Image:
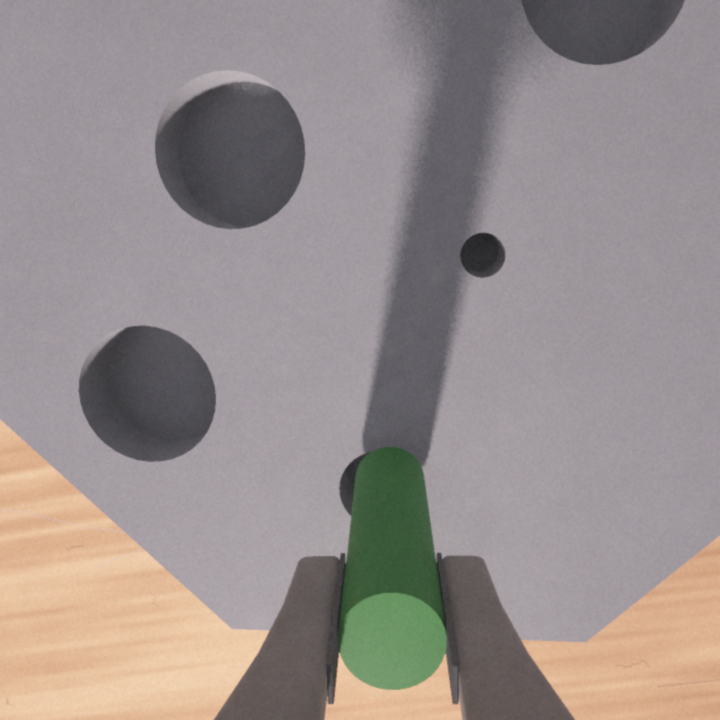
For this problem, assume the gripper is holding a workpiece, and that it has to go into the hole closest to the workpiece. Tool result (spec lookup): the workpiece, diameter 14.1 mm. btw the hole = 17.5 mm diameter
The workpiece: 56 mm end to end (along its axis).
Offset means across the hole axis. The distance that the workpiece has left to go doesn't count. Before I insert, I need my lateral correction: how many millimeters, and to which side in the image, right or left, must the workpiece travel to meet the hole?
1.6 mm, left
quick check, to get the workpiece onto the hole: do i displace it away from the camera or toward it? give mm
away from the camera, 4.0 mm
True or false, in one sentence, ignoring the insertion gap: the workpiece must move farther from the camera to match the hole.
True, it must move farther from the camera.
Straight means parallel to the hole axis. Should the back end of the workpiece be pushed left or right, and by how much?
Left, 3°
